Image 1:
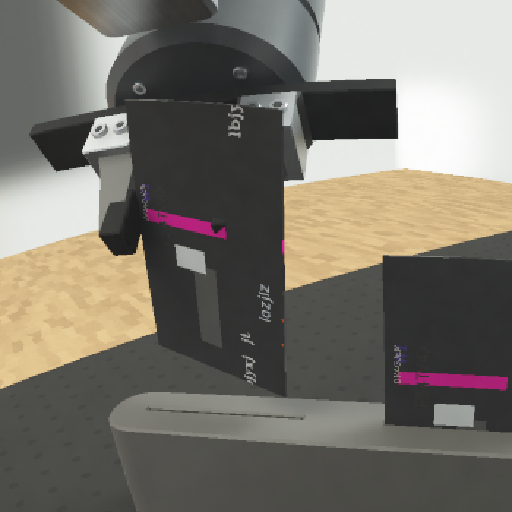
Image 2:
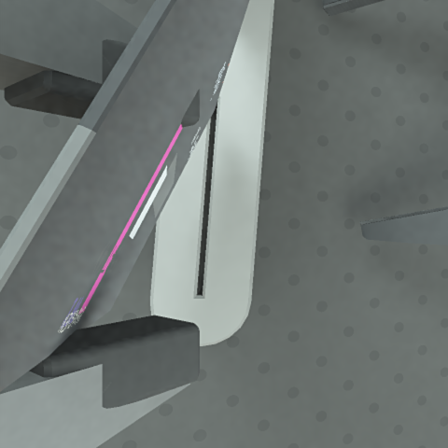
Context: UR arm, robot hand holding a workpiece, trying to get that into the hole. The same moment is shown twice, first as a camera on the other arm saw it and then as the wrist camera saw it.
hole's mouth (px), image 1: (221, 412)
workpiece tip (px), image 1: (218, 368)
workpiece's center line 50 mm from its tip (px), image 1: (204, 226)
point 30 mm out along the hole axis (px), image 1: (207, 326)
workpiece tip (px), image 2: (164, 201)
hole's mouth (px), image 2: (207, 196)
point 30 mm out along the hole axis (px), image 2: (195, 189)
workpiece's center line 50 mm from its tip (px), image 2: (165, 147)
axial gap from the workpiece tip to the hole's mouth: 1.14 cm
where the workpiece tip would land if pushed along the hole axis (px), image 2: (172, 203)
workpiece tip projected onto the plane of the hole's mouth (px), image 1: (223, 398)
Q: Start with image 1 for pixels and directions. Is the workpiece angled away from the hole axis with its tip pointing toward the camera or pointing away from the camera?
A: away
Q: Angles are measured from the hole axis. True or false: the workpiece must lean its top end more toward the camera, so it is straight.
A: False
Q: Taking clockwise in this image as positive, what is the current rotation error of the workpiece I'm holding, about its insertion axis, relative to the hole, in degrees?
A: +19°
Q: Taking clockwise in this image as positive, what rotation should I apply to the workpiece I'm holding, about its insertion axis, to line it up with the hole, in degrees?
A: -19°
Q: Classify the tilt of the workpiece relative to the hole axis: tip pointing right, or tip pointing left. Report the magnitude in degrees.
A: left, 2 deg
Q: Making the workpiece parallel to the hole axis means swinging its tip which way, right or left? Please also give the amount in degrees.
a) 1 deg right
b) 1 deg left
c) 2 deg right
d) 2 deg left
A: c
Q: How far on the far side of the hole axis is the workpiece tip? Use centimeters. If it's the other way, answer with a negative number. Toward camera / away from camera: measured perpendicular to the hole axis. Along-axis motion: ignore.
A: +0.87
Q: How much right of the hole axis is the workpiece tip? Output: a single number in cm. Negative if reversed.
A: +0.13
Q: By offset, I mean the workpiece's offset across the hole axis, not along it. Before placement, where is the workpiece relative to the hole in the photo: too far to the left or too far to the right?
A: It's too far to the right.
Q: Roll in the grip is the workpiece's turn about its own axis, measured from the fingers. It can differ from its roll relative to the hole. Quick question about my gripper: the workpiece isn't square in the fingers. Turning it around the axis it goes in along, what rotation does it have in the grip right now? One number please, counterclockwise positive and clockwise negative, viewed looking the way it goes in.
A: -24°
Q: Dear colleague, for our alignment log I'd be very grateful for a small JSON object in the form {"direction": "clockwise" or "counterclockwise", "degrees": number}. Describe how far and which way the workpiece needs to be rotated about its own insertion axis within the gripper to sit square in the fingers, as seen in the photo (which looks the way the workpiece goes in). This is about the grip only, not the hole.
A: {"direction": "counterclockwise", "degrees": 24}
